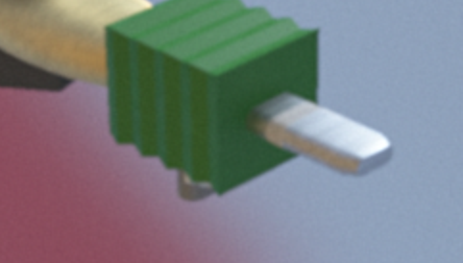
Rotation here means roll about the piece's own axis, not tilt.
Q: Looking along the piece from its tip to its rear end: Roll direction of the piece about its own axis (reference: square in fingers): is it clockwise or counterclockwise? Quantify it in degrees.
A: Clockwise, 15°
